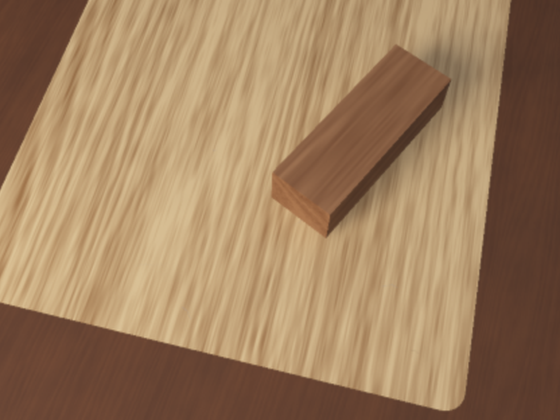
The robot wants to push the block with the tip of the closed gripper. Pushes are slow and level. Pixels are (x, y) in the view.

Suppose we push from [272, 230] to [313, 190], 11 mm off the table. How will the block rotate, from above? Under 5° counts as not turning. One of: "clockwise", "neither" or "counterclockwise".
neither
